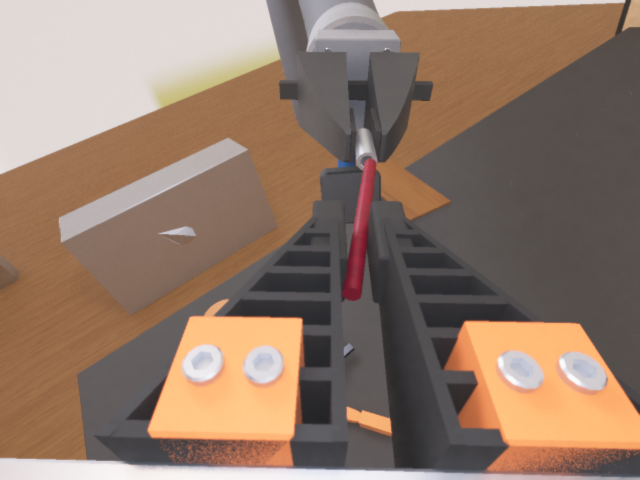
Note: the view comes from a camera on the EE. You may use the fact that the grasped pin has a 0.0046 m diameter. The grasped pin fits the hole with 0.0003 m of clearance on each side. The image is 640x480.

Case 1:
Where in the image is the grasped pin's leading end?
[370, 164]

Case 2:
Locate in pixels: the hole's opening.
[367, 161]

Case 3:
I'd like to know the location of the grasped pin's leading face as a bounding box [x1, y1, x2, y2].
[364, 158, 376, 169]

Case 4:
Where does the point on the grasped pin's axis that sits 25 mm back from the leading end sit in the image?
[365, 199]

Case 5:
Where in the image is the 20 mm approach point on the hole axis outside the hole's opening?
[371, 187]

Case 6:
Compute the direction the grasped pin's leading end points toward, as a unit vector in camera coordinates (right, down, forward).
[0.18, -0.63, 0.75]

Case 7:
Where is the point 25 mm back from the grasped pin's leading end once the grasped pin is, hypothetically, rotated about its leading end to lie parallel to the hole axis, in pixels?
[377, 201]

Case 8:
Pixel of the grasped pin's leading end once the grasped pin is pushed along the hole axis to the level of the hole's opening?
[368, 151]

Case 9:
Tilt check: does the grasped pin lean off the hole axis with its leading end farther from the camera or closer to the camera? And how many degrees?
3° farther

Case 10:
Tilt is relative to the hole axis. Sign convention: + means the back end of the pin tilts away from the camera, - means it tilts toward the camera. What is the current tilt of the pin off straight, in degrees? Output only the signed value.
-3

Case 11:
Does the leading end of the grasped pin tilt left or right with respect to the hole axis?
Right

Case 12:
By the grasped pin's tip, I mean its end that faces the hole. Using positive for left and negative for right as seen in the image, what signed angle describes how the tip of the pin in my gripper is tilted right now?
-8°

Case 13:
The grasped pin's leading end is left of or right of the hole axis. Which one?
Right

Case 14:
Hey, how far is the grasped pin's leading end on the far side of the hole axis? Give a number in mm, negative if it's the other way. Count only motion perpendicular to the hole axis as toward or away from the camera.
-4.5

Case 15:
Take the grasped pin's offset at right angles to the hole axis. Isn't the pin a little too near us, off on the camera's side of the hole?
Yes

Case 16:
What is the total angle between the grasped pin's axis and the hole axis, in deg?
9
